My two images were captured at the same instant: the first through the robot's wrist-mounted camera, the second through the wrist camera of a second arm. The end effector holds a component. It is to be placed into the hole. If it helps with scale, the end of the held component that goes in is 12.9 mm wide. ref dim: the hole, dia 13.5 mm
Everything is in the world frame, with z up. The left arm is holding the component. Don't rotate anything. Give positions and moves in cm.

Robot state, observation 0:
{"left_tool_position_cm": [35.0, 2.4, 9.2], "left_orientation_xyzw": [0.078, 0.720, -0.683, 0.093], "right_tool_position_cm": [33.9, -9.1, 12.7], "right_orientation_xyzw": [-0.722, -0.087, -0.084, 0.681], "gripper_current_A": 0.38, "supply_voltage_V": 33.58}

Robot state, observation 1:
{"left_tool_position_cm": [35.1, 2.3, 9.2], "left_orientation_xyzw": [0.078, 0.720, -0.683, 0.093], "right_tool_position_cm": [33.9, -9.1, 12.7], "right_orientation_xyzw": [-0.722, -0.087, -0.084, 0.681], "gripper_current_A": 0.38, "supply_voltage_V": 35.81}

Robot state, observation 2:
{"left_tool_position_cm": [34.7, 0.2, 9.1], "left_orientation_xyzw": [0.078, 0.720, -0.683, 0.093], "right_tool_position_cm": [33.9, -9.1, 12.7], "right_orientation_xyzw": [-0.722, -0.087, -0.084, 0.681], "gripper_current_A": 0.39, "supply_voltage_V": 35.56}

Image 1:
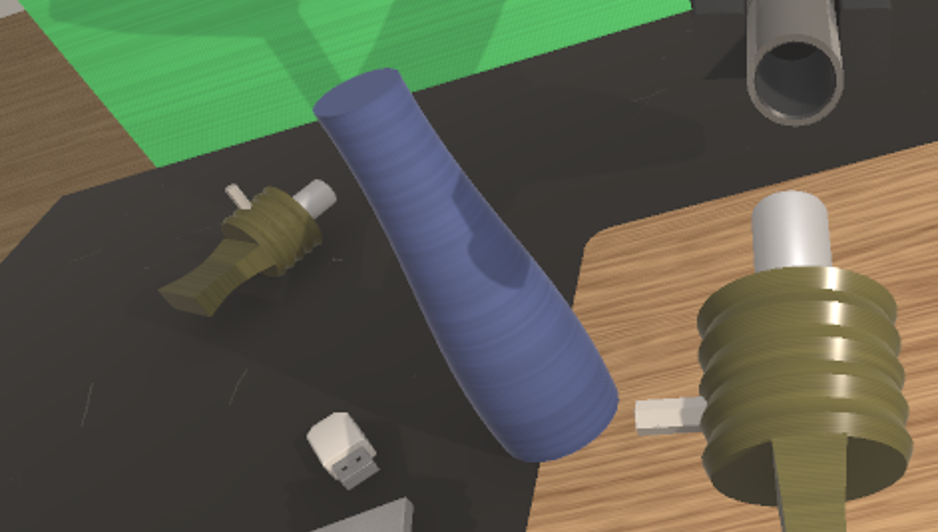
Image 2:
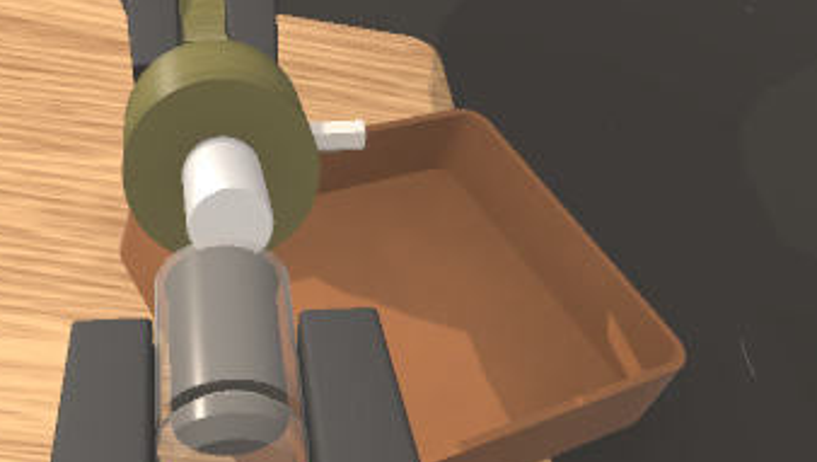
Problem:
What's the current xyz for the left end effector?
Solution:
[34.7, 0.2, 9.1]
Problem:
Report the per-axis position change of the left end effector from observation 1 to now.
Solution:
[-0.4, -2.1, -0.1]
